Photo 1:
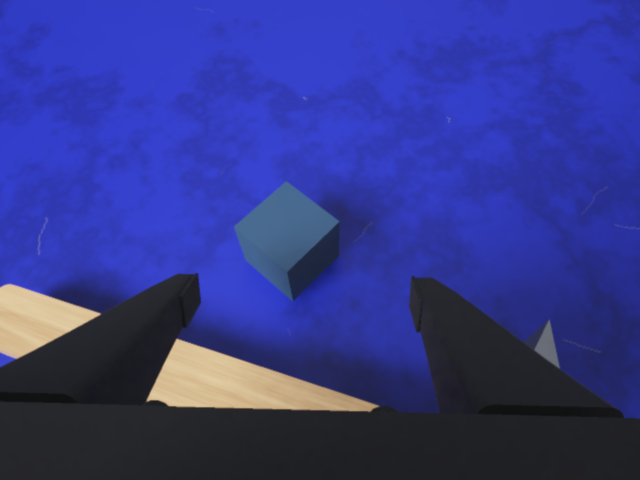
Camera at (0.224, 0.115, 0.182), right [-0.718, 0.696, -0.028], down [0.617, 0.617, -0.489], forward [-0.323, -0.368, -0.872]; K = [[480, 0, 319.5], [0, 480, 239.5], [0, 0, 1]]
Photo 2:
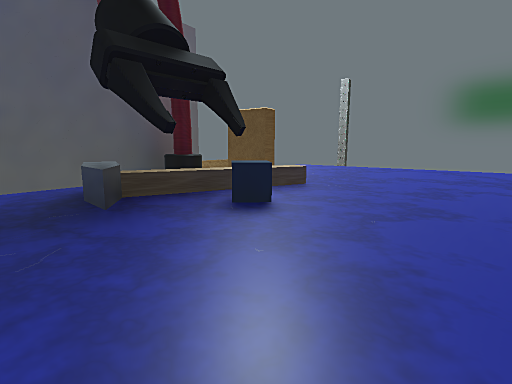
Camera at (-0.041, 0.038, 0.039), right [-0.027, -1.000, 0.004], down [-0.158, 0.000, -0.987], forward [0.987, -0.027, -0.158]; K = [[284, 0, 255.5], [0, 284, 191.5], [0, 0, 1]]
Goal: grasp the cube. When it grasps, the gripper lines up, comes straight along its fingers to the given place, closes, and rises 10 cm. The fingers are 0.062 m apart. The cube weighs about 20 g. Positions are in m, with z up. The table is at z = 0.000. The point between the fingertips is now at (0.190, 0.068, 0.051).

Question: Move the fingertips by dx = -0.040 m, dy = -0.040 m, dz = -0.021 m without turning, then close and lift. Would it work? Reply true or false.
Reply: false

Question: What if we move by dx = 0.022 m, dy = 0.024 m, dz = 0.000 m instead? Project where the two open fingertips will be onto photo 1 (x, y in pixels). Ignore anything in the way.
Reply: (189, 400) and (425, 406)

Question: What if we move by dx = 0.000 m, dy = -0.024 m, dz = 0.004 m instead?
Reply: (150, 232) and (350, 234)

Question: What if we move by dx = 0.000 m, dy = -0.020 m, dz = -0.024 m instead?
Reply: (182, 278) and (357, 281)
